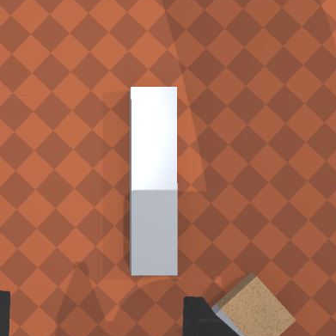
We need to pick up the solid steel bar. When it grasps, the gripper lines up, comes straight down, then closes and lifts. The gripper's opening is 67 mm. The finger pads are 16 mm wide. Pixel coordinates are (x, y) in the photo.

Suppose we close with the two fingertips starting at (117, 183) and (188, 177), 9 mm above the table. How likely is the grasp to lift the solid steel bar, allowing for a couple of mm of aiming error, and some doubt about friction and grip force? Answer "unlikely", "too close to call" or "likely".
too close to call
